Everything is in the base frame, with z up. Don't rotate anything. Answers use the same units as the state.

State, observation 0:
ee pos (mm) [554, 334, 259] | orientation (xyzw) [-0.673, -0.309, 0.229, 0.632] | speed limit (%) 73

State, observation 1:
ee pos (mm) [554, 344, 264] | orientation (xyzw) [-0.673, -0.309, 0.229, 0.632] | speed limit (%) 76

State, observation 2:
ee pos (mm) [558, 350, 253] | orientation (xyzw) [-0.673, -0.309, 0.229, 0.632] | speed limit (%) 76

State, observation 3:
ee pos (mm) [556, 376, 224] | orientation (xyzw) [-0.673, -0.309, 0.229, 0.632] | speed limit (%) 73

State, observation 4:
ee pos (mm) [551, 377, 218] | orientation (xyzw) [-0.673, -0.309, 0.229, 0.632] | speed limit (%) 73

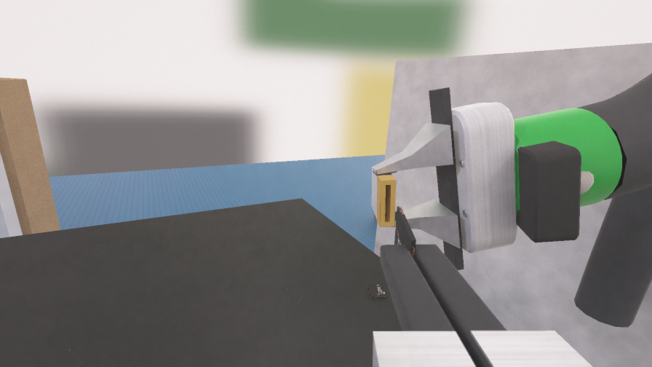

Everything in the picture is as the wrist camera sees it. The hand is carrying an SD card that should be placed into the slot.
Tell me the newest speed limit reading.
73%
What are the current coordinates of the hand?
[551, 377, 218]
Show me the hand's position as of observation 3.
[556, 376, 224]
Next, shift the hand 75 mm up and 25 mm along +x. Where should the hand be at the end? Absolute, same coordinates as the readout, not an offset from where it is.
[576, 377, 293]
